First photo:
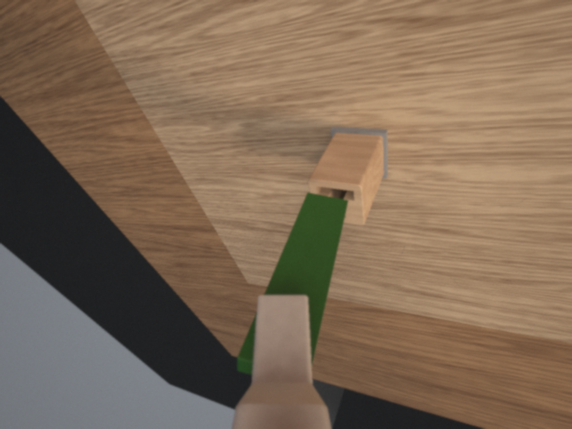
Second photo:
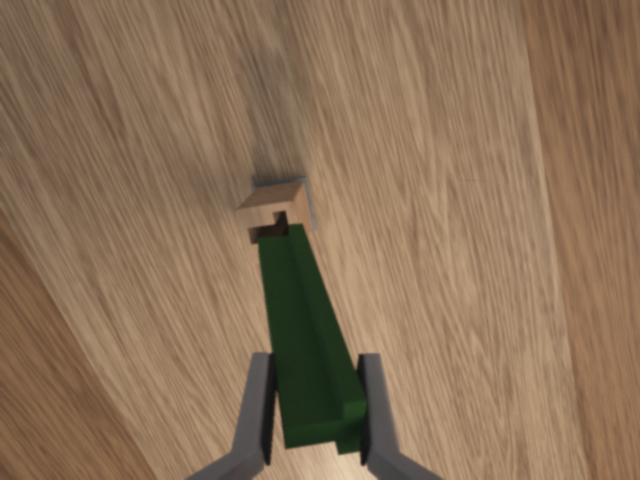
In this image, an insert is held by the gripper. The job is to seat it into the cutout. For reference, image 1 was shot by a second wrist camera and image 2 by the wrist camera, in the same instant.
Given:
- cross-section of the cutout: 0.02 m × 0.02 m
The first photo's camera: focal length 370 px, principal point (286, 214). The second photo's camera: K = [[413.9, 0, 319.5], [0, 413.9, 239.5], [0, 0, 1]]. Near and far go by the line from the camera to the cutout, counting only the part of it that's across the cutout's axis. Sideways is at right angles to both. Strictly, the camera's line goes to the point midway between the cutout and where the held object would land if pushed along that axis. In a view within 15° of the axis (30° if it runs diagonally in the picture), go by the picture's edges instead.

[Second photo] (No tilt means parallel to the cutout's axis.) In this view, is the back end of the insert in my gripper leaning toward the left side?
No
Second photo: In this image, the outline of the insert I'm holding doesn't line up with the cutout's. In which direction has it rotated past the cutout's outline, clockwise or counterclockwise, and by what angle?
Clockwise, 11.6°.
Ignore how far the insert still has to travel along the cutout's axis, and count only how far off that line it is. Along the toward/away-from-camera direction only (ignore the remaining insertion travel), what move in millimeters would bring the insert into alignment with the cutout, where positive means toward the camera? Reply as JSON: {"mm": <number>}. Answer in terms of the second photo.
{"mm": -5}
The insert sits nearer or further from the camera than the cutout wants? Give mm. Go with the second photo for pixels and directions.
Nearer, 5 mm.
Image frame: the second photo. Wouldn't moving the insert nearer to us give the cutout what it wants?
No
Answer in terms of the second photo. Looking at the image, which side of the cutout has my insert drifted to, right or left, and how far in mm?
Right, 6 mm
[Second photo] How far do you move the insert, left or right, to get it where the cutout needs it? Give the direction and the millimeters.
6 mm left
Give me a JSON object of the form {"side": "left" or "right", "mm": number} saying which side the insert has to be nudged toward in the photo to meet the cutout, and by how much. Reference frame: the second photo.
{"side": "left", "mm": 6}
